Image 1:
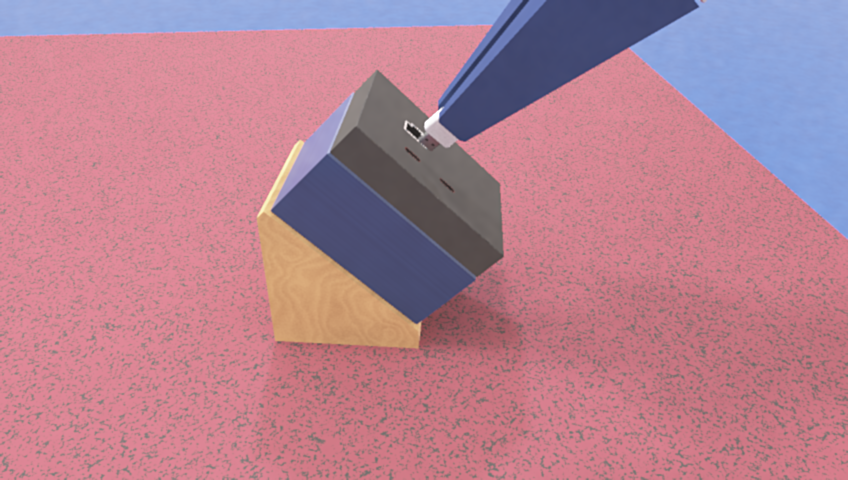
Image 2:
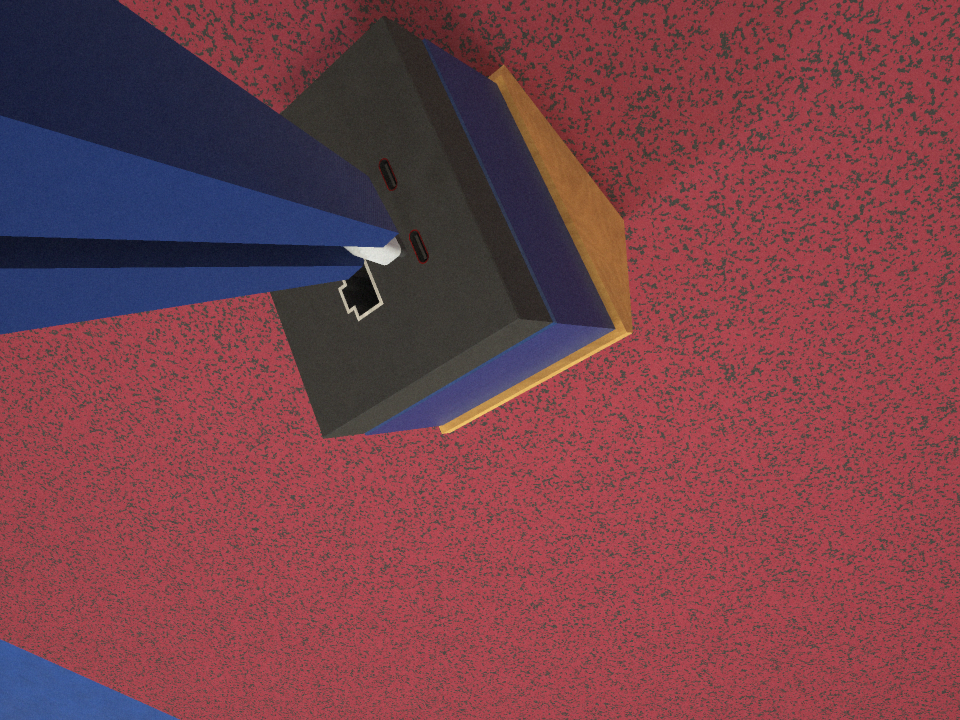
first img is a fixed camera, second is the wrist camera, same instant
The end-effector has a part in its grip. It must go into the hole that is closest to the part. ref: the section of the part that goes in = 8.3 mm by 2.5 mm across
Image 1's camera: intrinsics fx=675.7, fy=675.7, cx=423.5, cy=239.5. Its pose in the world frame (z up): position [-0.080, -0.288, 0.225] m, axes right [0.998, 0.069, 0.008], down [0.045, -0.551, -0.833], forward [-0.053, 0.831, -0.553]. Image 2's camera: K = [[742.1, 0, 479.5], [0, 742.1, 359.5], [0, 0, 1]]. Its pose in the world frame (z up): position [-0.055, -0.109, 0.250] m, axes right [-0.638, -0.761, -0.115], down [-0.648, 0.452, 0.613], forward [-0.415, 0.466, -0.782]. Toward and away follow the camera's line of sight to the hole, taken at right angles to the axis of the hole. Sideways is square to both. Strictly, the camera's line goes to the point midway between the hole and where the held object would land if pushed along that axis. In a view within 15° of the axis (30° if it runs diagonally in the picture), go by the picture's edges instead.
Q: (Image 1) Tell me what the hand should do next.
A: Tilt the part's back end 2 deg up in the image and 7 deg away from the camera, pivoting on its leading end. Turn it 6 deg clockwise, as seen from its back end. Move the part 0.5 mm up in the image and 1.3 mm towards the camera. Then slide it straight in.
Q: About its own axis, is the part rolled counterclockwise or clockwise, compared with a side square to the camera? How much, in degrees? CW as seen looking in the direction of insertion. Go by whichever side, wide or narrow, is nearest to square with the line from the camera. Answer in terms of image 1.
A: counterclockwise, 23 deg
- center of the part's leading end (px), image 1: (424, 145)
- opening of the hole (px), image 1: (412, 154)
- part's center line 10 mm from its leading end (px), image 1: (441, 131)
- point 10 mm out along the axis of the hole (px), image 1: (428, 139)
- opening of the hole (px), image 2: (418, 246)
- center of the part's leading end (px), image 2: (397, 242)
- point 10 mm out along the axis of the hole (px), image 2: (393, 240)
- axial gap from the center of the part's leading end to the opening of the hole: 6.6 mm
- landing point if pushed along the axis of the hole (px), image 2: (414, 245)
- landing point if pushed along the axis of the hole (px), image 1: (414, 154)
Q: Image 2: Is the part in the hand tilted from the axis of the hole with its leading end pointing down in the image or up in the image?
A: down
